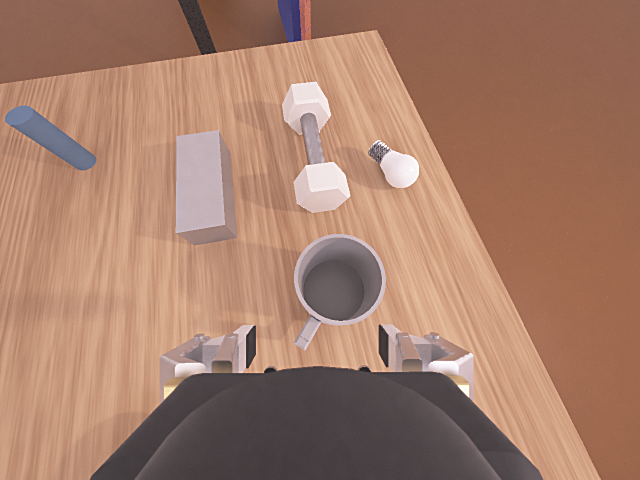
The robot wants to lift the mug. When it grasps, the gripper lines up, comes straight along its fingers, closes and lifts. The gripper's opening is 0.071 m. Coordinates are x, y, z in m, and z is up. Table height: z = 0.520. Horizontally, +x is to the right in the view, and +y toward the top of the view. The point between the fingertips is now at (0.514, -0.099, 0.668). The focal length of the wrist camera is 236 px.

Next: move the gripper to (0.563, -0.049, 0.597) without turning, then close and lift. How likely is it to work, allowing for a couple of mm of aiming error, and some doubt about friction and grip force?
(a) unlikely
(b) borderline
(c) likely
c

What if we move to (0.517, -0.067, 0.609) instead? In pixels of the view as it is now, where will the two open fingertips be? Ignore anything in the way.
(280, 294) and (362, 294)

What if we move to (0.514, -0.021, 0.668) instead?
(266, 216) and (368, 216)

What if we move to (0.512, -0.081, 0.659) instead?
(260, 306) and (370, 306)

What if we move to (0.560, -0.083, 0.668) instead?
(335, 309) and (451, 309)

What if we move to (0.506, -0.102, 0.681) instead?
(234, 345) and (369, 344)

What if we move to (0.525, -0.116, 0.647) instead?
(279, 366) and (390, 365)

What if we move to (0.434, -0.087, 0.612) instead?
(176, 319) and (263, 319)

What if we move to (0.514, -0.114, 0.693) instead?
(240, 376) and (394, 375)
